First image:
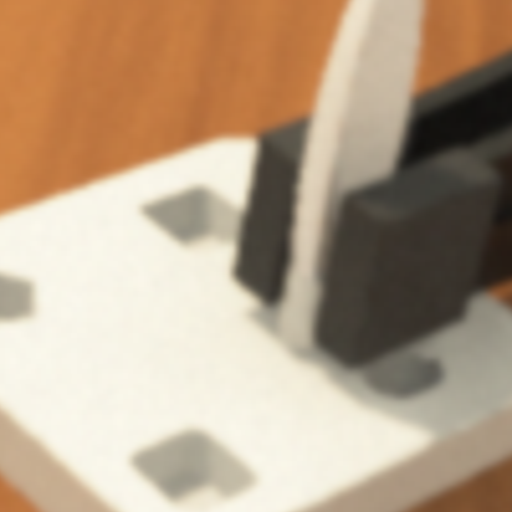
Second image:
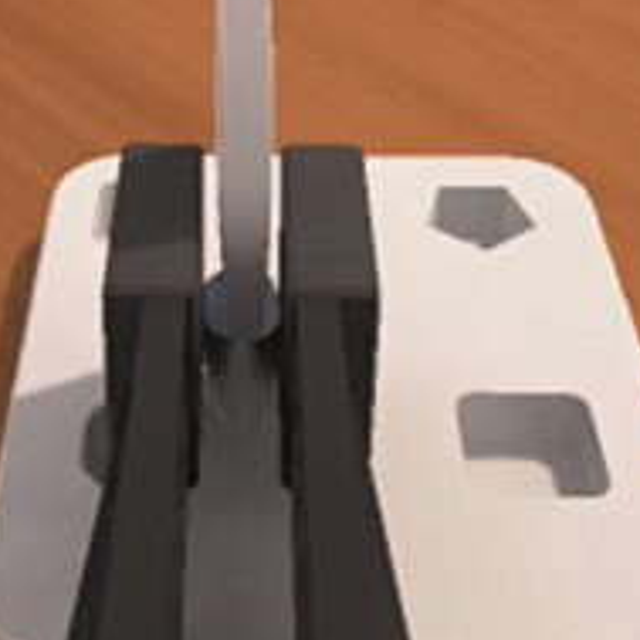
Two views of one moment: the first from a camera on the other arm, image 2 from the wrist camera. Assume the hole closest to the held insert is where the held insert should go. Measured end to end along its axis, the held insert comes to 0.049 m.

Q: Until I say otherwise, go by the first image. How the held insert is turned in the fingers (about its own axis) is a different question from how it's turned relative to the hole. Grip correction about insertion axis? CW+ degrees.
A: +4°
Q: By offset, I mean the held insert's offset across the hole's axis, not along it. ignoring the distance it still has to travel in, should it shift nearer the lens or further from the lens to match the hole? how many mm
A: nearer the lens, 2.0 mm
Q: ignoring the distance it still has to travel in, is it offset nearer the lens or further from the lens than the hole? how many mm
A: further from the lens, 2.0 mm
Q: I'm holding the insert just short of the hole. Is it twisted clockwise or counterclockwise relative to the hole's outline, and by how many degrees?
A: Counterclockwise, 4 degrees.
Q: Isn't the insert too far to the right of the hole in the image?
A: No
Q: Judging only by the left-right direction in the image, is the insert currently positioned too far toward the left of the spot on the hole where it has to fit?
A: Yes
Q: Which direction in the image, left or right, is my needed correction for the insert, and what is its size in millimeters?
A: Right, 11.5 mm
